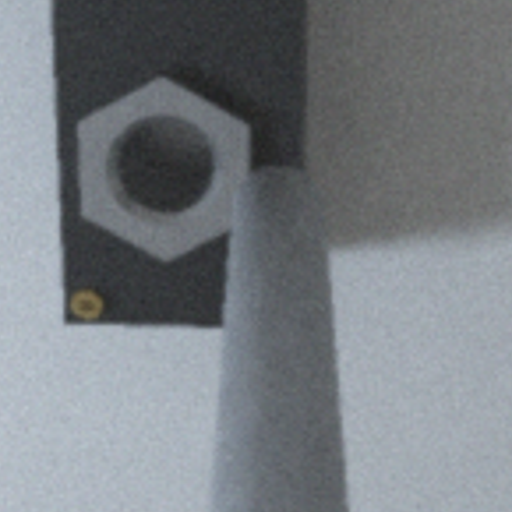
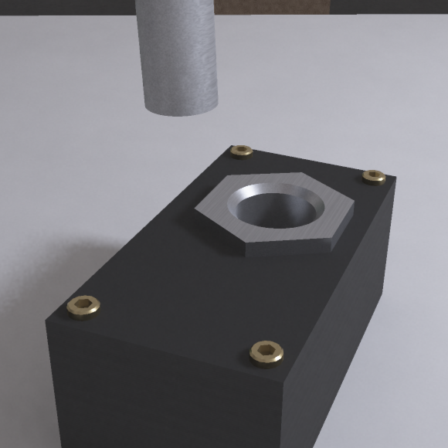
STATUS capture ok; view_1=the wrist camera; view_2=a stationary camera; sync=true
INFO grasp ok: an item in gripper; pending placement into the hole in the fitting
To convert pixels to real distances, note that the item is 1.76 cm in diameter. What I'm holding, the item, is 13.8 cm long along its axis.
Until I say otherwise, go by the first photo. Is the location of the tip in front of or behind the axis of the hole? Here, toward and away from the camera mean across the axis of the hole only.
in front
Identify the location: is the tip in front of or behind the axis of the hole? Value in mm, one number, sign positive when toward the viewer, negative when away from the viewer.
6.9
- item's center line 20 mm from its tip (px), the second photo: [176, 20]
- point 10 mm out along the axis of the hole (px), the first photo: [158, 188]
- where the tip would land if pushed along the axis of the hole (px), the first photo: [284, 167]
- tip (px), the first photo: [278, 208]
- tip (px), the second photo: [181, 103]
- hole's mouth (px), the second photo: [276, 204]
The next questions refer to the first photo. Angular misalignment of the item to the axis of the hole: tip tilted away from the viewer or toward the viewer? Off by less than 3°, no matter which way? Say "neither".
neither
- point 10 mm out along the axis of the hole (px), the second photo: [277, 168]
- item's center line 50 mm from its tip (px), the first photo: [278, 324]
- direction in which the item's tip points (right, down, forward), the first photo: [0.00, -0.29, 0.96]
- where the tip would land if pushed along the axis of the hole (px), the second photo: [183, 188]
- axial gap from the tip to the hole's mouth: 22.8 mm
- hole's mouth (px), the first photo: [164, 171]
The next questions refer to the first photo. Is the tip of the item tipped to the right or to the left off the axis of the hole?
left
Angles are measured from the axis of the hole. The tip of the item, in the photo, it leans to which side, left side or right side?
left
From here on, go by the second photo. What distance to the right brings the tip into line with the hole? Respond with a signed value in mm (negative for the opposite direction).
23.2
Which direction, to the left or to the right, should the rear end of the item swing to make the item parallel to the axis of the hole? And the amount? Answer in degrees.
right, 3°
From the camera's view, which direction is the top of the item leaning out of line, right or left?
Left
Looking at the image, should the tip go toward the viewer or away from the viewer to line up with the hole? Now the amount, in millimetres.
toward, 8.3 mm
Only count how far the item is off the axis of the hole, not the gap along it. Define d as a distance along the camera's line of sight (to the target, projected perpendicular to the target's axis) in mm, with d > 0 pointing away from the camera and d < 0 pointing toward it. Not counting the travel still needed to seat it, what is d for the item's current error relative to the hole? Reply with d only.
8.3
